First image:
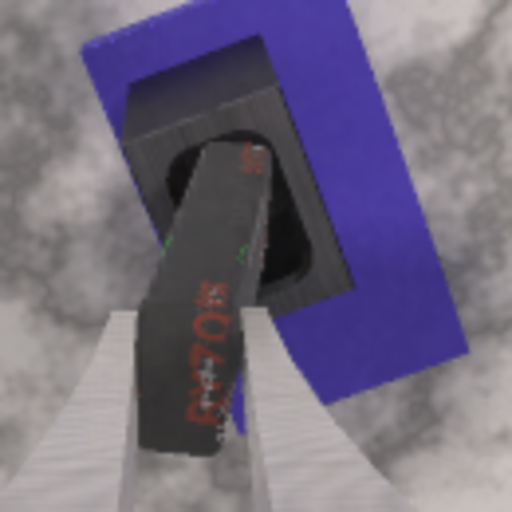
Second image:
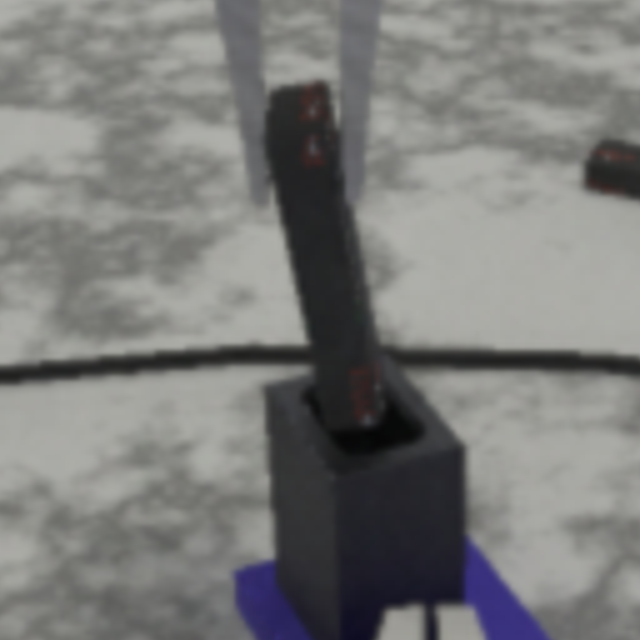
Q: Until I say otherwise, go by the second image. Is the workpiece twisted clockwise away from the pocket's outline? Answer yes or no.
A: Yes

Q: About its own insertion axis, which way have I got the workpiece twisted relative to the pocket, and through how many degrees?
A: Clockwise, through 25 degrees.

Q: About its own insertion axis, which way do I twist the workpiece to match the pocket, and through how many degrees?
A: Counterclockwise, through 25 degrees.

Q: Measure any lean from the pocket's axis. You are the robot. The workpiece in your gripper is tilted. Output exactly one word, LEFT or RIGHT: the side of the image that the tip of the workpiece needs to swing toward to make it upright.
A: LEFT

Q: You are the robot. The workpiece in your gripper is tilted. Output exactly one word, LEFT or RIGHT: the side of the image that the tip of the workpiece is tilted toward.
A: RIGHT

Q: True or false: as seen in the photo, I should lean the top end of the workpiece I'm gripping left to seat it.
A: False

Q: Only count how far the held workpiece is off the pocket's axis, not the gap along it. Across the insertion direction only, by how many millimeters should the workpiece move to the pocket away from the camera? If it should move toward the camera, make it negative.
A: -2.3 mm

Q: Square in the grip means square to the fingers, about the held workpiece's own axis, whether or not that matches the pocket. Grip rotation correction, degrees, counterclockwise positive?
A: +5°

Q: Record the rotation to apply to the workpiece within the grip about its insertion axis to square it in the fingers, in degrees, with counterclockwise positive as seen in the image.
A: +5°

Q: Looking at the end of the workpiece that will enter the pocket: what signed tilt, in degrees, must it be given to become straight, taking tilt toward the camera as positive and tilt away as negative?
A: 4°

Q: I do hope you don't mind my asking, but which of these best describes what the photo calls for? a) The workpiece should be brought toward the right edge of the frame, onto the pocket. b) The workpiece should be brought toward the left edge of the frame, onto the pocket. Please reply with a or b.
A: a

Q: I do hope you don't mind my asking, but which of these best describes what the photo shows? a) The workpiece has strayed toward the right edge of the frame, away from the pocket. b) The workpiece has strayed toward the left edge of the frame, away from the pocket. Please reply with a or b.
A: b
